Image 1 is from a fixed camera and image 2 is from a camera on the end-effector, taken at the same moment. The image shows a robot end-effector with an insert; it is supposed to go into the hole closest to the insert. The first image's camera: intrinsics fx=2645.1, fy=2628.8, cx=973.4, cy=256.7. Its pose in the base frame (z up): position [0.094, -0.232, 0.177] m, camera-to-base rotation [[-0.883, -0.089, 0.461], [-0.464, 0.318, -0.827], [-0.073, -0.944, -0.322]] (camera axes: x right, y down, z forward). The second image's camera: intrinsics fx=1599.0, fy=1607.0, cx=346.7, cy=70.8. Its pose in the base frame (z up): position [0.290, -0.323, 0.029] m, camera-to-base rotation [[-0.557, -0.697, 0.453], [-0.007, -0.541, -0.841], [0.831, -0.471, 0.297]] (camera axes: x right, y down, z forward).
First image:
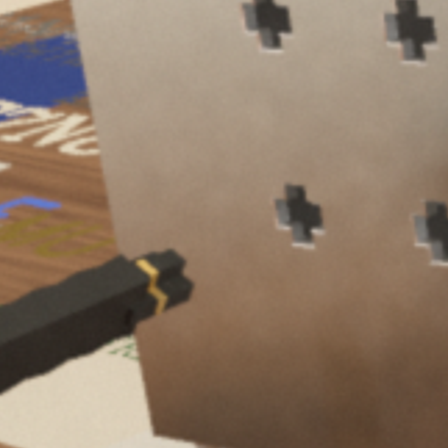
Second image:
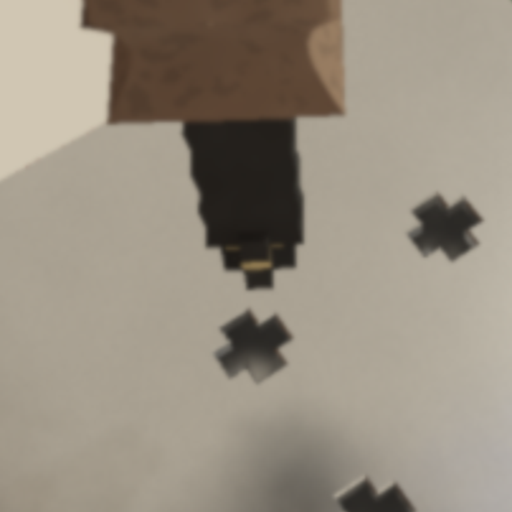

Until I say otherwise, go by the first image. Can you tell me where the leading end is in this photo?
[172, 275]

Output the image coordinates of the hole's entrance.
[297, 215]

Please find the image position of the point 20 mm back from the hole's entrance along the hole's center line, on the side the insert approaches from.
[199, 257]

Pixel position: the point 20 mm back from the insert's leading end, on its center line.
[61, 322]

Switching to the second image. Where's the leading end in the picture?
[260, 258]

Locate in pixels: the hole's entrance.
[252, 344]

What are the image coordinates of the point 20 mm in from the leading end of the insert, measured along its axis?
[246, 166]

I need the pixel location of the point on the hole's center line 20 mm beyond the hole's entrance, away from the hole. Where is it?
[239, 272]

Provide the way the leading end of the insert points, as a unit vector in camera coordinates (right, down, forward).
[0.02, 0.56, 0.83]

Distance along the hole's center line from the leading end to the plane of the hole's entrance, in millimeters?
29 mm

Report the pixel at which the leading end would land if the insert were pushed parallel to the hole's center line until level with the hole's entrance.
[276, 366]

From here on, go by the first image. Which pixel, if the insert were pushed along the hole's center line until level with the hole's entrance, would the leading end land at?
[318, 212]

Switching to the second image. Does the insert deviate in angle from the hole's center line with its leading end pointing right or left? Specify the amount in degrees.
0°

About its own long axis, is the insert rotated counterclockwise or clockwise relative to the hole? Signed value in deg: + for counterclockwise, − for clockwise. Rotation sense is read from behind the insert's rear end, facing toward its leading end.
-32

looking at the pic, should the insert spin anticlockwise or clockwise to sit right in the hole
anticlockwise

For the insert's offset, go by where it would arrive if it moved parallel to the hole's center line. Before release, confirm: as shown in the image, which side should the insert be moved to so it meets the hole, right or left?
Left

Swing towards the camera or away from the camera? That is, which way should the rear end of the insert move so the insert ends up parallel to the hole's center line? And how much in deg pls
0°

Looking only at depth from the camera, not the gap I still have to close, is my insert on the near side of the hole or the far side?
It's on the near side.

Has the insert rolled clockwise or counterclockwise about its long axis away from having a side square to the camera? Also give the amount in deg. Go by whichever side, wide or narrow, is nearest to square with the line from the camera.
8° clockwise
